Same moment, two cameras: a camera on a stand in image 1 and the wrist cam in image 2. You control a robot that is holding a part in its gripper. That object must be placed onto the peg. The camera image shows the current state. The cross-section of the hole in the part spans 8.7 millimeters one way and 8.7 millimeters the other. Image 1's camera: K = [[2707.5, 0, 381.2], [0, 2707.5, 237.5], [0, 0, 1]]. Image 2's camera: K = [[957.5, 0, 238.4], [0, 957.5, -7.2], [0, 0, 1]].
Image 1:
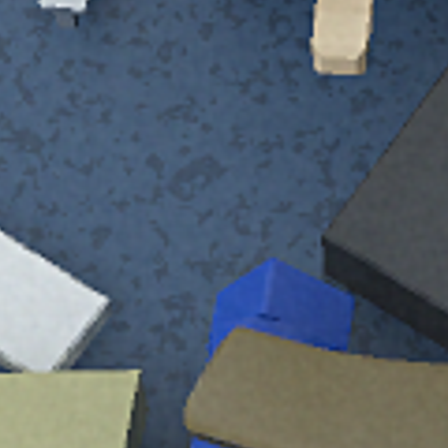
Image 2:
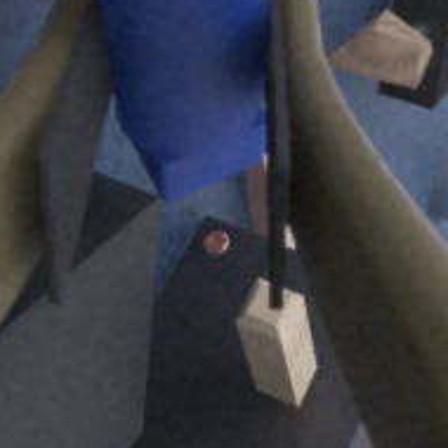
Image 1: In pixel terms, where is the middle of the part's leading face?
[286, 295]
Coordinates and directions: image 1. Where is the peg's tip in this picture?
[338, 66]
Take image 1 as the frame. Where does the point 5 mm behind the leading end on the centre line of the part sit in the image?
[281, 324]
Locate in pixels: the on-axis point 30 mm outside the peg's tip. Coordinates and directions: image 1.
[318, 248]
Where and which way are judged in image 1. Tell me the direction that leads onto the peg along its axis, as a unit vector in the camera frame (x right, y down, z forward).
[0.09, -0.91, 0.40]
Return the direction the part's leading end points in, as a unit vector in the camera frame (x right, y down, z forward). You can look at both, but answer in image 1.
[0.13, -0.83, 0.54]
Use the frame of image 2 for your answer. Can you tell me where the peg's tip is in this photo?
[268, 304]
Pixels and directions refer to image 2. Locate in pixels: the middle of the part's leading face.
[191, 139]
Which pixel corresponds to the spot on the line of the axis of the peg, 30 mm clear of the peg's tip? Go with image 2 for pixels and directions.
[242, 204]
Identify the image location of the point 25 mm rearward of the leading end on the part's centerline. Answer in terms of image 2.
[187, 24]
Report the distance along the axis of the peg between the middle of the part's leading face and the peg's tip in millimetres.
33.7 mm
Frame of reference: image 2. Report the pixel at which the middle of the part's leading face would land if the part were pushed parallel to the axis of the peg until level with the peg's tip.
[227, 257]
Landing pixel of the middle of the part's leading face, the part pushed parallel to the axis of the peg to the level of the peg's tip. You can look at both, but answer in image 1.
[309, 93]
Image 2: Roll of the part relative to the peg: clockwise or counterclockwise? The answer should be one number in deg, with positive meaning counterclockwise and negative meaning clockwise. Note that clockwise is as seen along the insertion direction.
-36
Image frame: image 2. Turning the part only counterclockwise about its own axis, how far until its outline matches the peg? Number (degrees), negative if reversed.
36
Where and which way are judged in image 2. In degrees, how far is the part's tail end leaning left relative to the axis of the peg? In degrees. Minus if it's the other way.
-8
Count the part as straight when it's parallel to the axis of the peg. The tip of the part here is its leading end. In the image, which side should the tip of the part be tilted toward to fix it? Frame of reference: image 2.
Right
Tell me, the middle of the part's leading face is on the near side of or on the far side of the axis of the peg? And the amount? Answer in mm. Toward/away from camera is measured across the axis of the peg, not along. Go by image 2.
far side, 10.1 mm
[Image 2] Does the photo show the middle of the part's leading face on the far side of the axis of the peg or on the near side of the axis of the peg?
far side
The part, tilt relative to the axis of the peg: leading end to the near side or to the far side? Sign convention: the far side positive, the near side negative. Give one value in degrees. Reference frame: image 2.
4
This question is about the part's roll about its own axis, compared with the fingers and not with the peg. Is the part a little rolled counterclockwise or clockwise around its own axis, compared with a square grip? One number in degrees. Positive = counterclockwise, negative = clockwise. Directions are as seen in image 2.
28
